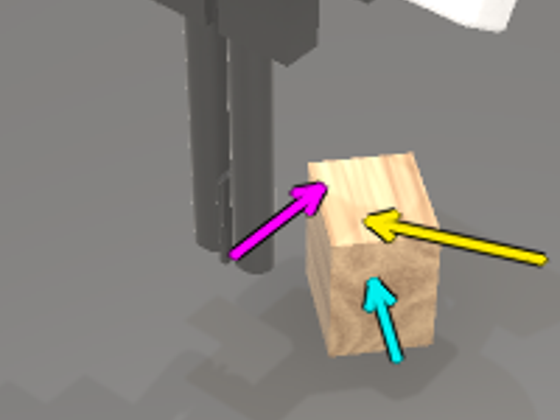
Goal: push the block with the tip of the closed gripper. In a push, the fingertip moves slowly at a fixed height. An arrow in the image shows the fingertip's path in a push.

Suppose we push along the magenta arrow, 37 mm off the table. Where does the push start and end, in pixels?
From [234, 254] to [320, 188]

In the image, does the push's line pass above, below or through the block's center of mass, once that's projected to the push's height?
Above it

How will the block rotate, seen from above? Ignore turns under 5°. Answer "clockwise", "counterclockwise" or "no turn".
clockwise
